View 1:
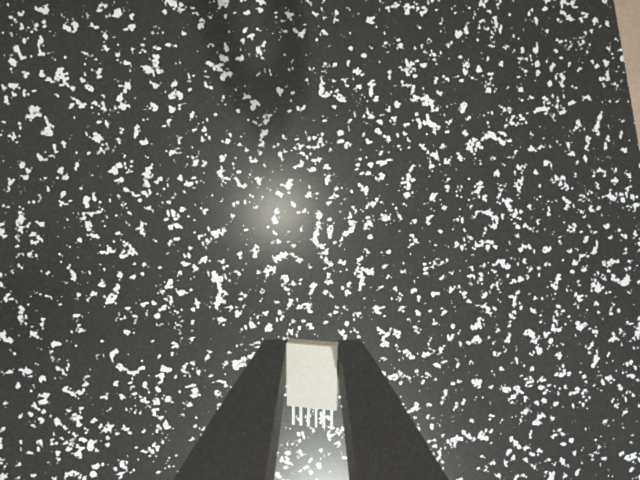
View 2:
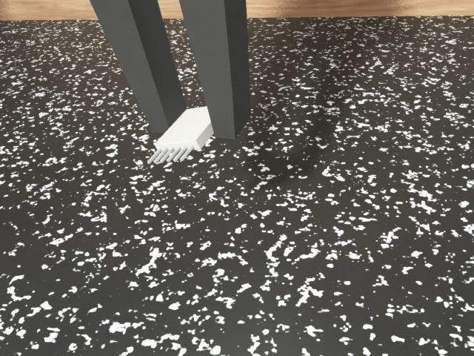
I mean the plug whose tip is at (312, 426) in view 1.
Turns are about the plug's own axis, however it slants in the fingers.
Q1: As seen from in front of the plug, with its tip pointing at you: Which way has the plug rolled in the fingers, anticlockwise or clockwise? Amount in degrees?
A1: 11° anticlockwise
